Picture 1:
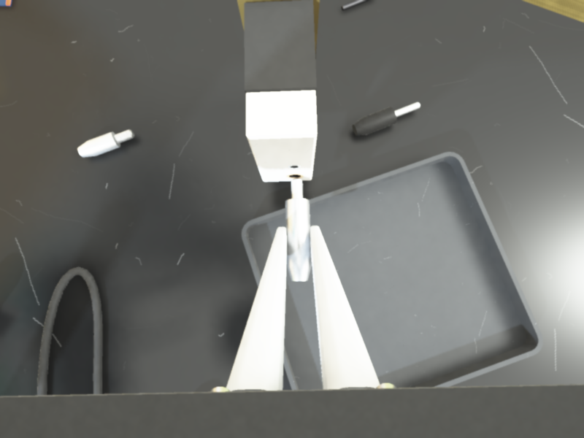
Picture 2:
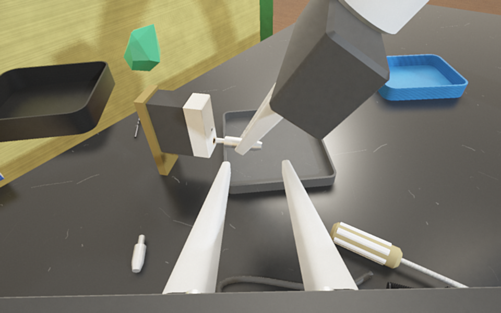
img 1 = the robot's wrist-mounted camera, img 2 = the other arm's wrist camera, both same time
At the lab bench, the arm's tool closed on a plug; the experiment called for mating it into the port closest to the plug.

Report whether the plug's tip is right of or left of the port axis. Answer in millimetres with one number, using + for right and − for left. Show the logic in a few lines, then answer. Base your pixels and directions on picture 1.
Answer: Leading end at (296, 179), port at (294, 176)
Gap along the axis ≈ 1.7 mm
Pushed straight in, it lands at (296, 176)
Its miss has a component of 1.7 px right
Scale that way ≈ 2.02 px/mm
Offset = 1.7 / 2.02 = 0.8 mm
Answer: 0.8

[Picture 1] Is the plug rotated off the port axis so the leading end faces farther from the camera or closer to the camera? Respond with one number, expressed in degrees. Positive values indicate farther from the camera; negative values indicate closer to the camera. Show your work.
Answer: If it were straight, the plug would be seen about 74° from end-on
It's seen about 74° from end-on
Its rear end leans 74 - 74 = 0°
Answer: 0

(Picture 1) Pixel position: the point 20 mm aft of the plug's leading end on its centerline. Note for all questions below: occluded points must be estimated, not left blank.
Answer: (297, 219)

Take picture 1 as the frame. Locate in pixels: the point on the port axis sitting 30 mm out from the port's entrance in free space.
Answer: (296, 236)

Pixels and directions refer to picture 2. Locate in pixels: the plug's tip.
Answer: (215, 140)

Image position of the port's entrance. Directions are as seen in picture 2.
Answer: (213, 140)

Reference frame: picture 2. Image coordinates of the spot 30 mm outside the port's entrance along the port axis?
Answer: (241, 144)

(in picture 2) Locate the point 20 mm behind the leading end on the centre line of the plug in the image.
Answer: (233, 142)

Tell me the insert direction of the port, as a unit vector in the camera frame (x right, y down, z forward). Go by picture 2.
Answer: [-0.97, -0.13, 0.19]

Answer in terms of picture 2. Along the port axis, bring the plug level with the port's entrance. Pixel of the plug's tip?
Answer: (214, 140)
